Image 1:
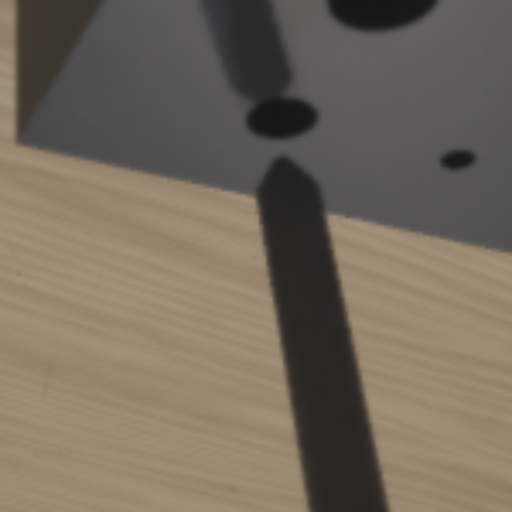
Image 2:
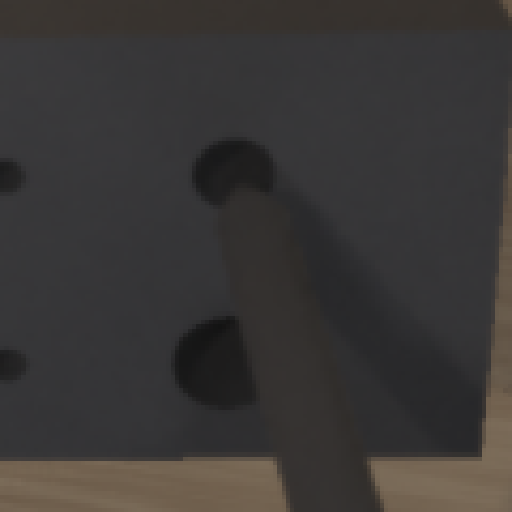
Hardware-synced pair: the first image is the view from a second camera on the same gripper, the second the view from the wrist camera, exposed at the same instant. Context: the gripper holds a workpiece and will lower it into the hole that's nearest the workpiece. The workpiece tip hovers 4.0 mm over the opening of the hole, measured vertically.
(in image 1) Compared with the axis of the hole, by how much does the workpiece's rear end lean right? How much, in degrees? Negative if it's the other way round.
+1
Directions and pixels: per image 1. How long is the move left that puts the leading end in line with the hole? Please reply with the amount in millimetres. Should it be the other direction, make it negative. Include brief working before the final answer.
Leading end at (282, 162), hole at (281, 118)
Gap along the axis ≈ 4.0 mm
Pushed straight in, it lands at (276, 124)
Its miss has a component of 6.4 px left
Scale that way ≈ 11.39 px/mm
Offset = 6.4 / 11.39 = 0.6 mm
Answer: -0.6
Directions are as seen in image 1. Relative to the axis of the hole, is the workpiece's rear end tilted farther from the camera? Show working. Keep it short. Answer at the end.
If it were straight, the workpiece would be seen about 56° from end-on
It's seen about 51° from end-on
Its rear end leans 56 - 51 = 5° closer to the camera, so its leading end points farther from the camera
Answer: No
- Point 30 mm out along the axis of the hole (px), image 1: (336, 452)
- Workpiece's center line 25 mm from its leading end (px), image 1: (333, 429)
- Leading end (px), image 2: (243, 194)
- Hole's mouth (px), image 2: (234, 174)
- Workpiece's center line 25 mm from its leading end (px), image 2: (323, 466)
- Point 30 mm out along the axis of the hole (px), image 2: (315, 464)
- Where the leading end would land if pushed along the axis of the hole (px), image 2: (234, 163)
